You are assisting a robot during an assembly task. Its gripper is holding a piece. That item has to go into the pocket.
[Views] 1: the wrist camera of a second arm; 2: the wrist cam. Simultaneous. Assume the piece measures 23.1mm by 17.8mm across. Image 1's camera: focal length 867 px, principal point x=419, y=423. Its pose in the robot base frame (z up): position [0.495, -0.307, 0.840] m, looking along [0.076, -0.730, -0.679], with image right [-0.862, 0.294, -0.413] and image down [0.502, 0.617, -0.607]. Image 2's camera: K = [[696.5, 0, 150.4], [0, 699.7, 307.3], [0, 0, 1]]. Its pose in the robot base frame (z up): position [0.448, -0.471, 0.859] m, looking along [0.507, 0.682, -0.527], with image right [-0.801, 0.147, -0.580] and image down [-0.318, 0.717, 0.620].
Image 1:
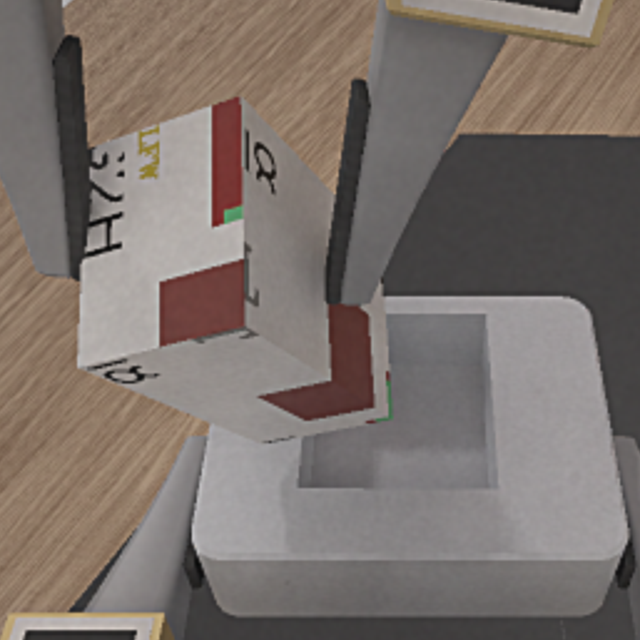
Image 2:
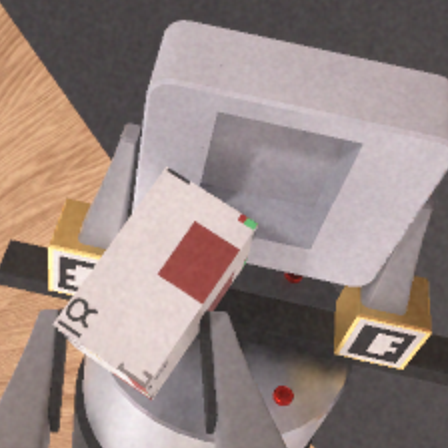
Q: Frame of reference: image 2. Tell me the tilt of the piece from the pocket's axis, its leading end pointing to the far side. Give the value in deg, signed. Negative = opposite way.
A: -20
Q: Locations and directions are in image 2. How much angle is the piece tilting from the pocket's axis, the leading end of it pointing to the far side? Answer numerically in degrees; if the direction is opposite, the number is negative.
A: -20
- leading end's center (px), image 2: x=209, y=218
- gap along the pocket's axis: 10.1 mm
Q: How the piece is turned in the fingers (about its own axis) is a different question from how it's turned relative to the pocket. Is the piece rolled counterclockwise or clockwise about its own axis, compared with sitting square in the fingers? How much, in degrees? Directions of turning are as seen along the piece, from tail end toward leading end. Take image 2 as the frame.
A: counterclockwise, 5°
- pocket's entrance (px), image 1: x=399, y=394
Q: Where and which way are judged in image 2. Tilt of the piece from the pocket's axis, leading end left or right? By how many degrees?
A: right, 24°
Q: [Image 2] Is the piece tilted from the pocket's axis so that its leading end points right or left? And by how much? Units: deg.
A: right, 24°
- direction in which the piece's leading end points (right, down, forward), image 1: [0.37, 0.24, 0.90]
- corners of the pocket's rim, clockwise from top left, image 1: x=314, y=313, x=486, y=313, x=498, y=488, x=297, y=488
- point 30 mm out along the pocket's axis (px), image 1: x=396, y=216
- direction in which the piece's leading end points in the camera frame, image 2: [0.57, -0.81, 0.14]
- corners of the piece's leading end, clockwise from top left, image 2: x=166, y=166, x=258, y=223, x=246, y=262, x=169, y=213
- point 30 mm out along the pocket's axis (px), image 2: x=248, y=323
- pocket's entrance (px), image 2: x=268, y=187
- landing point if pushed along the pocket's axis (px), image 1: x=327, y=394
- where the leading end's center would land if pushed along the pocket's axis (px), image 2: x=217, y=176
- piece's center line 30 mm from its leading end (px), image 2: x=112, y=356
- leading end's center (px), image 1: x=321, y=343
